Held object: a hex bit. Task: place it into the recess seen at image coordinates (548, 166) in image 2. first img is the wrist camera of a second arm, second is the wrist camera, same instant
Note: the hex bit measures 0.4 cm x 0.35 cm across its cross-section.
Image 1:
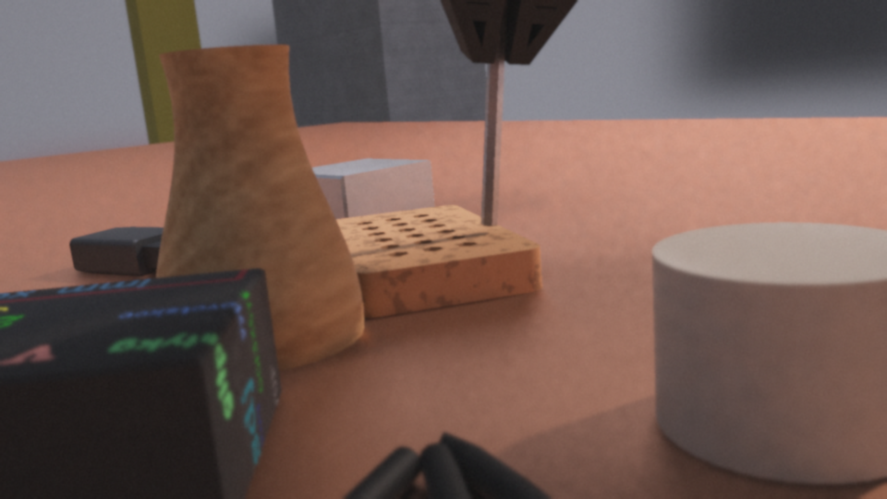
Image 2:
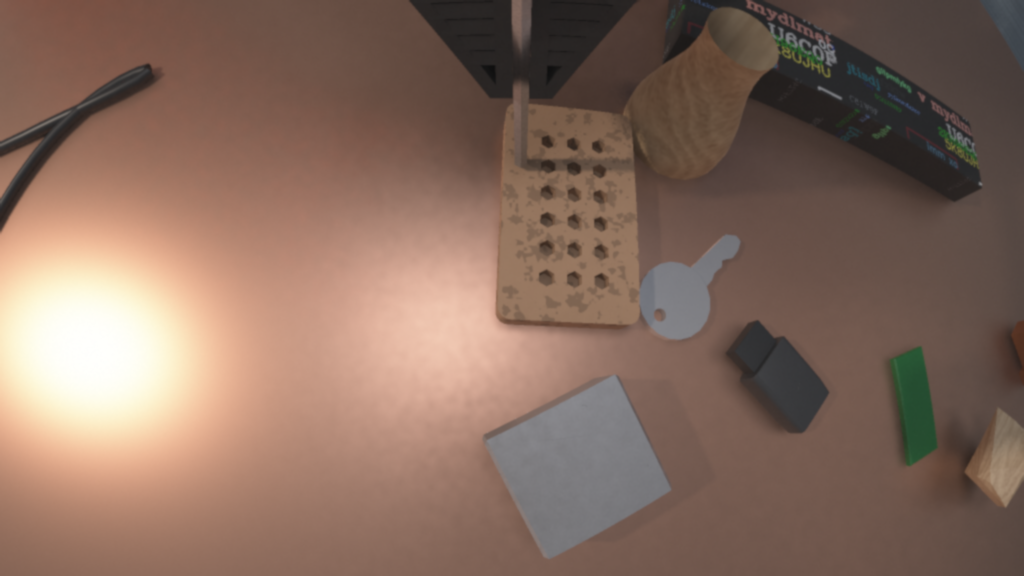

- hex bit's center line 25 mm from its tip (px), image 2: [521, 115]
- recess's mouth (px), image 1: [456, 237]
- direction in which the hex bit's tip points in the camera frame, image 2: [0.01, 0.24, 0.97]

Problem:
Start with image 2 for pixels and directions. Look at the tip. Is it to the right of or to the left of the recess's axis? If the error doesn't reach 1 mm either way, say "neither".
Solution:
left

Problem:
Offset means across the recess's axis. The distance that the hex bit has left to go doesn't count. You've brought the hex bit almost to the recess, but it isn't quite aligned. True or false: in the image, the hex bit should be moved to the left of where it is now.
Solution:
False

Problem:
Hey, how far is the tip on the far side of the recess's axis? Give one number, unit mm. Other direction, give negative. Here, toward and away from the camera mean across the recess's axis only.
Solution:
-2.4

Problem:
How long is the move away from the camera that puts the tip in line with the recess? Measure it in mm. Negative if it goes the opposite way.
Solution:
2.4
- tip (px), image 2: [520, 162]
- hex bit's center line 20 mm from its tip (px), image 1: [492, 139]
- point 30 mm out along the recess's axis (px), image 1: [445, 106]
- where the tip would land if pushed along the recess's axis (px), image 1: [489, 232]
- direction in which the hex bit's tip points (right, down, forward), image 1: [-0.03, 0.98, 0.20]
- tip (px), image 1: [489, 225]
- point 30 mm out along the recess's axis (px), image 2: [568, 112]
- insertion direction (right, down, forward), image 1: [0.08, 0.97, 0.22]

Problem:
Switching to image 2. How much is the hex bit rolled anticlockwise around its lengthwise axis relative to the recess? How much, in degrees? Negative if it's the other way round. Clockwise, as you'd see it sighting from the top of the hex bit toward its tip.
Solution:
1

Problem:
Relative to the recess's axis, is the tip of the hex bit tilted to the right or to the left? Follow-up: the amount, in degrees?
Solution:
6 degrees right
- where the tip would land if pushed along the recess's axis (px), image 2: [520, 165]
